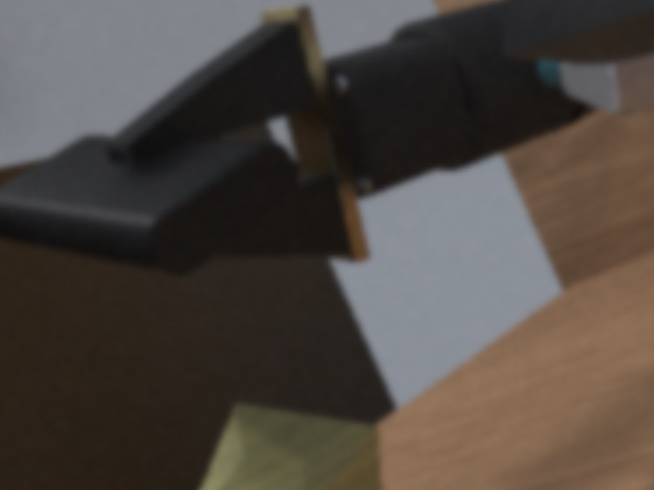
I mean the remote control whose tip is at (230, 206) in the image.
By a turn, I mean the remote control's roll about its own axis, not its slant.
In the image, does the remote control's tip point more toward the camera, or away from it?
Toward

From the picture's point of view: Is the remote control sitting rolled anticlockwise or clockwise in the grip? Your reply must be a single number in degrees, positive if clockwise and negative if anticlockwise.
-15.6
